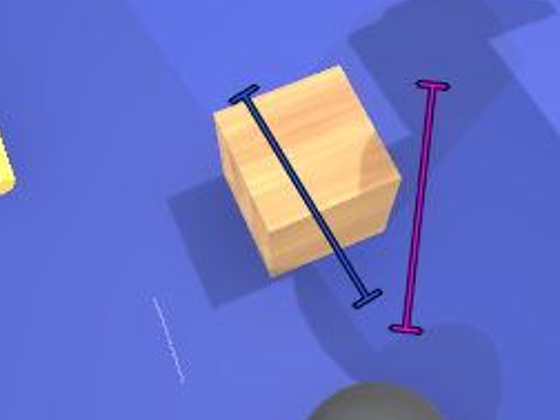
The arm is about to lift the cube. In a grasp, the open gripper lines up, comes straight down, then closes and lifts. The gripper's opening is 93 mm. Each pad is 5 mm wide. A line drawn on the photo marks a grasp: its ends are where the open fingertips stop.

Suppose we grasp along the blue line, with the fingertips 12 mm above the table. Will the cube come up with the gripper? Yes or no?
Yes
